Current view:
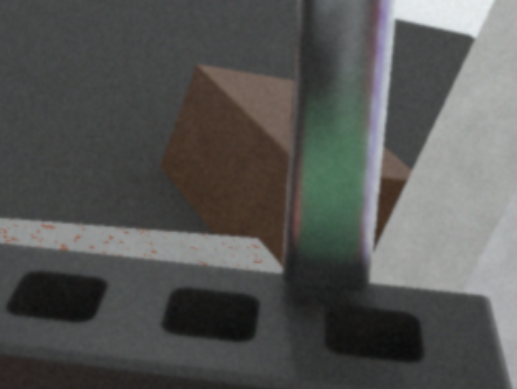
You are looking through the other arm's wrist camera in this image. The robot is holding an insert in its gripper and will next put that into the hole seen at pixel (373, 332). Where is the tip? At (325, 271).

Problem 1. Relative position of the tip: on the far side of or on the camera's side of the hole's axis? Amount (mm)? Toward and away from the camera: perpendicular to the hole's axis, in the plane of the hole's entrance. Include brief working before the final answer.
Tip at (325, 271), hole at (373, 332)
Gap along the axis ≈ 1.5 mm
Pushed straight in, it lands at (324, 281)
Its miss has a component of 43.4 px away from the camera
Scale that way ≈ 4.2 px/mm
Offset = 43.4 / 4.2 = 10.3 mm
So: 10.3 mm to the far side
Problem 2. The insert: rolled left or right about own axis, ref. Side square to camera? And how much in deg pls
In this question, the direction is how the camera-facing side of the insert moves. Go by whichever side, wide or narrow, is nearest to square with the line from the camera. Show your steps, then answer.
Across its tip, its midline runs from (286, 268) to (364, 274)
Square to the camera, that would run from (286, 267) to (364, 274)
So it's rolled about 1° right
So: 1° right
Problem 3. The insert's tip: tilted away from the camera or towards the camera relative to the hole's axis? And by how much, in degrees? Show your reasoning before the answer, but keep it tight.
If it were straight, the insert would be seen about 61° from end-on
It's seen about 64° from end-on
Its tail end leans 64 - 61 = 3° away from the camera, so its tip points towards the camera
So: 3° towards
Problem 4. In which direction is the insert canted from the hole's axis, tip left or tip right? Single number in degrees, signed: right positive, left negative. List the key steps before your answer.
Tip at (325, 271)
30 mm back along its center line: (343, 36)
If it were straight, that would be at (352, 40)
The difference has a component of 9.9 px left
At about 8.97 px/mm, that's 9.9 / 8.97 = 1.1 mm
Its tail end leans asin(1.1 / 30) = 2° that way, so its tip points right
So: +2
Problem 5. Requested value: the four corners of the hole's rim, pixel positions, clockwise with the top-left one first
(325, 302), (419, 313), (426, 365), (324, 353)
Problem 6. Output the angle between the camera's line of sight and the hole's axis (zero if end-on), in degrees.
58
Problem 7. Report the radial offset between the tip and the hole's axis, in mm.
12.2
